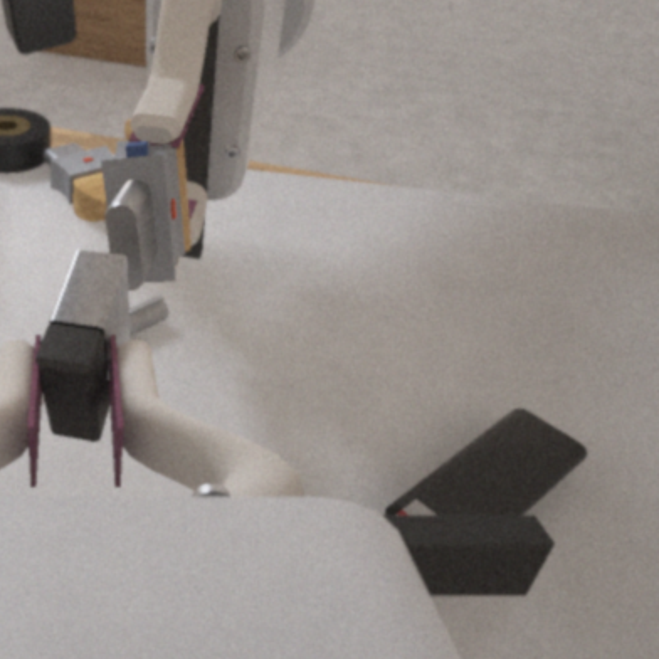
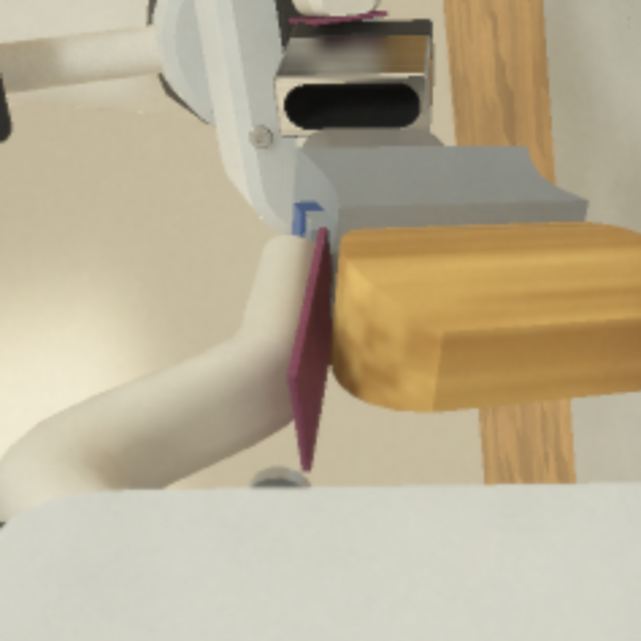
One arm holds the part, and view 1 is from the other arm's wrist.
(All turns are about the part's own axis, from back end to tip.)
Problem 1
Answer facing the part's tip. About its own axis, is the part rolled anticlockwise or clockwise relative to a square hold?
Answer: Anticlockwise

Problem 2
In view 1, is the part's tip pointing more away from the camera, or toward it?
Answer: Toward
